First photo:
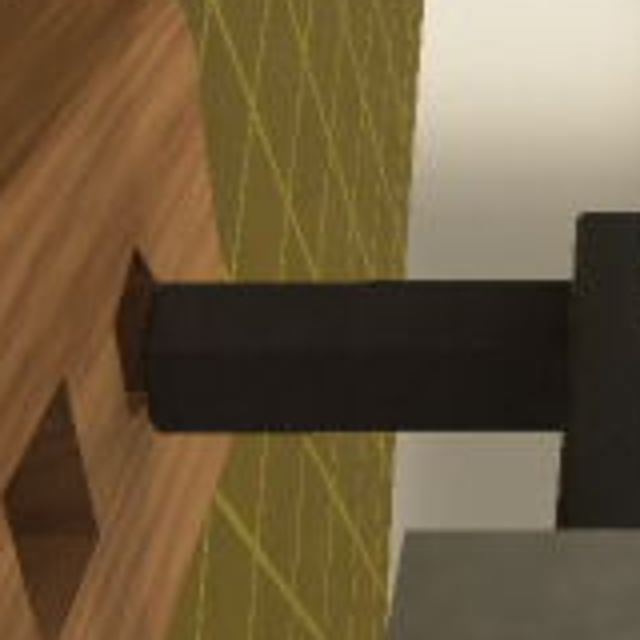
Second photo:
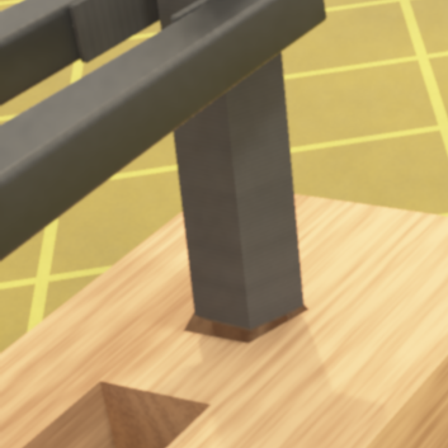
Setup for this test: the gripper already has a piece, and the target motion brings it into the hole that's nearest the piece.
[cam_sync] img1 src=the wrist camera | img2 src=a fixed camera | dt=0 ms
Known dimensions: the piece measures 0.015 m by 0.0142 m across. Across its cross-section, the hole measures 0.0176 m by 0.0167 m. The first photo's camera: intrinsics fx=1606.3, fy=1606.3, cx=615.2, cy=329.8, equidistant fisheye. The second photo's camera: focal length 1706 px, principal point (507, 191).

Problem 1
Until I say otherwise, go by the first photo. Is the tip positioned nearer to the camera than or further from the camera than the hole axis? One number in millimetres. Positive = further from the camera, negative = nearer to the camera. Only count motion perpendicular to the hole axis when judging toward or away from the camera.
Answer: 0
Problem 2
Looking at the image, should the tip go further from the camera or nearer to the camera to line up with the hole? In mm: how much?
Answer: 0 mm
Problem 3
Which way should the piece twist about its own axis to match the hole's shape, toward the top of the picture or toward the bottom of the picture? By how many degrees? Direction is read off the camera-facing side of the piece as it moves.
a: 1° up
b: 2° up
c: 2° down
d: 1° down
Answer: c
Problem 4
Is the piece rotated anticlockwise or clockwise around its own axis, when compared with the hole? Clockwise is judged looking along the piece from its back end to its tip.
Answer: Clockwise
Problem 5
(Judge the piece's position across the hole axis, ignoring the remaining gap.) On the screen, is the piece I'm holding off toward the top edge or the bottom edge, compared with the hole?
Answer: bottom
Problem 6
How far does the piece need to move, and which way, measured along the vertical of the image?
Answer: 3 mm toward the top
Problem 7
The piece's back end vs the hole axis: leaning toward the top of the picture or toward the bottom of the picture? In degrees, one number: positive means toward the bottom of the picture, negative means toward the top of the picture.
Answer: 0
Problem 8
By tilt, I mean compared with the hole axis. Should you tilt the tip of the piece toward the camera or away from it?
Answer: away
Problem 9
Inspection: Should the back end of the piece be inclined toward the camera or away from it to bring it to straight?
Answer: The back end should be inclined 4° toward the camera.
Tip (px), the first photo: (154, 360)
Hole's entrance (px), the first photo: (140, 334)
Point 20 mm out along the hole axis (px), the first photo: (333, 334)
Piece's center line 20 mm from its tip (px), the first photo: (350, 359)
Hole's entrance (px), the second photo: (245, 310)
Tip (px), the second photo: (250, 308)
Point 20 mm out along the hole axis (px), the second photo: (221, 183)
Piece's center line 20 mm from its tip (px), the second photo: (236, 177)
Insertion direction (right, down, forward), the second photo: [0.09, 0.89, 0.45]
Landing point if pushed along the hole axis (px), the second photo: (251, 317)
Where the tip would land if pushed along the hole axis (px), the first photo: (139, 360)
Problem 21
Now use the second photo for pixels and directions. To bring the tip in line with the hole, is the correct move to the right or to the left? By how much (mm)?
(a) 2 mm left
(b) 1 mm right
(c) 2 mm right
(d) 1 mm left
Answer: d
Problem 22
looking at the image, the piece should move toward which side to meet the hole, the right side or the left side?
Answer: the left side
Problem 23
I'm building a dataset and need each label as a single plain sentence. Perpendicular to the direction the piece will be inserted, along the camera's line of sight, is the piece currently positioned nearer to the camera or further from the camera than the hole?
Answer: It is positioned nearer to the camera.
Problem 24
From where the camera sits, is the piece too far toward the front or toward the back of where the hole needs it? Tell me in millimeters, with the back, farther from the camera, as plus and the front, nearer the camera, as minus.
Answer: -2 mm
